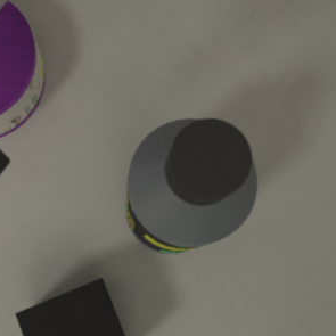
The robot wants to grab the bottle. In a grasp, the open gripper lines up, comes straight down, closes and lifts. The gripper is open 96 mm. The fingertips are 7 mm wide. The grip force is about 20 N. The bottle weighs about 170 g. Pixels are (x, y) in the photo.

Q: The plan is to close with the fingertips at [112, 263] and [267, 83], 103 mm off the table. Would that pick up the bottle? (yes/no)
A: yes
